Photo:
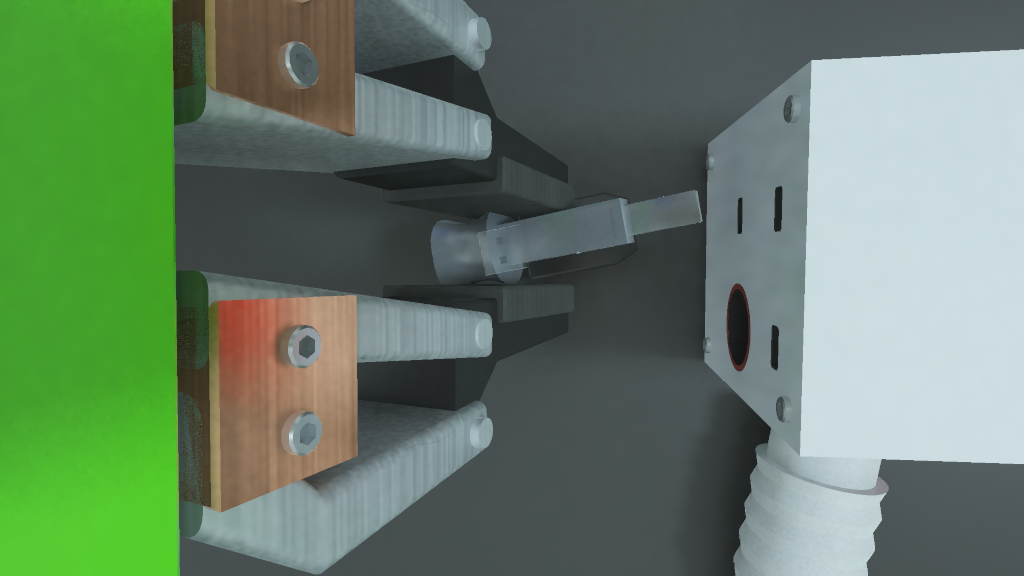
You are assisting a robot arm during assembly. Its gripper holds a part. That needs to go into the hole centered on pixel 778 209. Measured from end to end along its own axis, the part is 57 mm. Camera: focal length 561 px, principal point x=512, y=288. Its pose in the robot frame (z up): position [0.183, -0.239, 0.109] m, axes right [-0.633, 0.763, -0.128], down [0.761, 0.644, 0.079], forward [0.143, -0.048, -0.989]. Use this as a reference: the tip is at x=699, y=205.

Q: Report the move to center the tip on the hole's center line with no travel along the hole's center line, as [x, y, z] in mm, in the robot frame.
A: [1.3, 1.1, 14.1]
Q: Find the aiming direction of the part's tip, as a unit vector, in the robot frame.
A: [-0.74, 0.60, 0.30]
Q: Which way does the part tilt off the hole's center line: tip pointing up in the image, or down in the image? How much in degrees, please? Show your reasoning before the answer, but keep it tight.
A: Tip at x=699, y=205
50 mm back along its center line: x=476, y=251
If it were straight, that would be at x=447, y=210
The difference has a component of 43.5 px down in the image
At about 4.59 px/mm, that's 43.5 / 4.59 = 9.5 mm
Its tail end leans asin(9.5 / 50) = 11° that way, so its tip points up in the image
So: up, 11 degrees
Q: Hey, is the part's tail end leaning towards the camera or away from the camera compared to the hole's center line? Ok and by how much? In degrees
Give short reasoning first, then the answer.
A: If it were straight, the part would be seen about 79° from end-on
It's seen about 96° from end-on
Its tail end leans 96 - 79 = 17° away from the camera, so its tip points towards the camera
So: away, 17 degrees
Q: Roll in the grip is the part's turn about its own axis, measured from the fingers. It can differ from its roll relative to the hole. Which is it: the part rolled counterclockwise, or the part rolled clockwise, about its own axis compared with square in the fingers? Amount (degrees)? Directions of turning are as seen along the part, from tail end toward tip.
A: clockwise, 5 degrees
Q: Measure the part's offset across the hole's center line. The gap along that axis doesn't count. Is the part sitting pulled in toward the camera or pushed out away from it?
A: Pushed out away from the camera, 14.1 mm.
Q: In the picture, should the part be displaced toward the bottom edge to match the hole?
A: Yes
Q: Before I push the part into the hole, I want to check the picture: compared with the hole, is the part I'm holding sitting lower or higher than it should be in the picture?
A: higher
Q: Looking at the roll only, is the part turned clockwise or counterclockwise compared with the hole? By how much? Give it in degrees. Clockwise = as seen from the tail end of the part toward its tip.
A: 0 degrees
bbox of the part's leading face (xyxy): [695, 189, 702, 222]
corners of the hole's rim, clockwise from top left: x=775, y=188, x=782, y=186, x=781, y=230, x=774, y=230
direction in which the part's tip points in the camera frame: [0.89, -0.15, -0.43]
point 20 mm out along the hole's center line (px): x=655, y=211
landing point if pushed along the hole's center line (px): x=753, y=204
